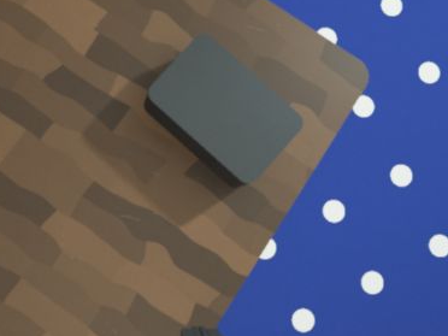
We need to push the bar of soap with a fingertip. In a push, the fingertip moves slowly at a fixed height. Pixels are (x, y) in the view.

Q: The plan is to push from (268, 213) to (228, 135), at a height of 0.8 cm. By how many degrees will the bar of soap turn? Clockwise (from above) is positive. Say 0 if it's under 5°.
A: 0
